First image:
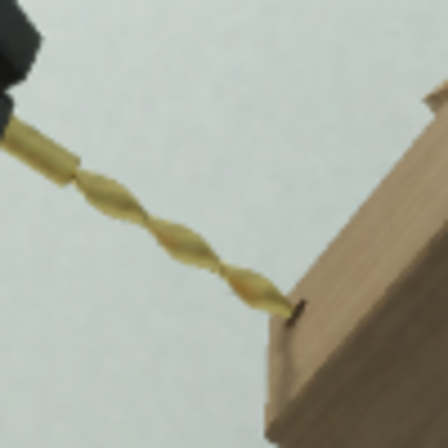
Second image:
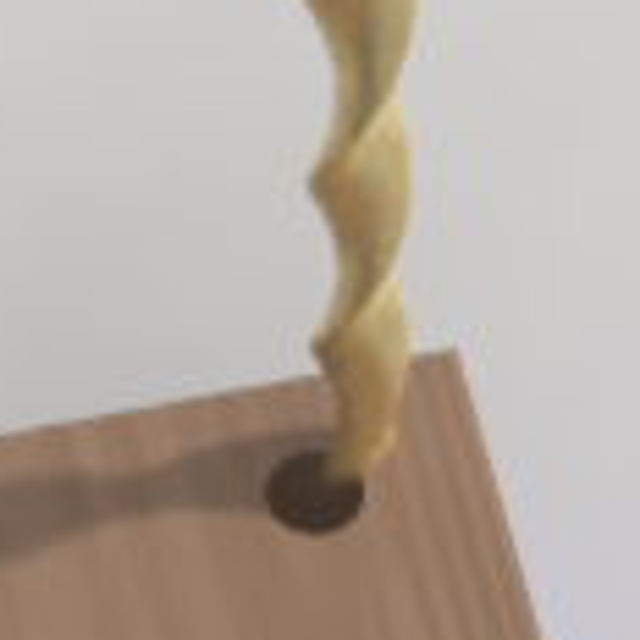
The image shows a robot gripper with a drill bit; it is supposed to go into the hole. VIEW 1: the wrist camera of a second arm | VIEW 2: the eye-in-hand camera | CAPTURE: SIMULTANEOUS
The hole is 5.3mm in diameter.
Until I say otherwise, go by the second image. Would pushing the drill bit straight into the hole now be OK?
No. Move the drill bit 2 mm to the left and 2 mm toward the viewer. Then slide it straight in.
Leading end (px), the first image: (288, 311)
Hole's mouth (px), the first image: (295, 314)
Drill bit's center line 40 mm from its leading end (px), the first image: (51, 160)
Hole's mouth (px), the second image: (314, 492)
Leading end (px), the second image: (358, 455)
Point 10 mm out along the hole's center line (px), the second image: (312, 377)
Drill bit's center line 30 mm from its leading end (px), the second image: (358, 62)
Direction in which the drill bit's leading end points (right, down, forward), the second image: [0.00, 0.39, 0.92]
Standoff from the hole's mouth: 0 mm
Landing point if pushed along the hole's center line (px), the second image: (358, 457)
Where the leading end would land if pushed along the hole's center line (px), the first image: (289, 312)
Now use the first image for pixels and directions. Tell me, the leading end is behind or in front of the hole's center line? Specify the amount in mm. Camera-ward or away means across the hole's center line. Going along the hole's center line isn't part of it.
Behind, 3 mm
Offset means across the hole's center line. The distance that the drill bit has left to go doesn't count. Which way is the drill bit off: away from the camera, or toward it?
away
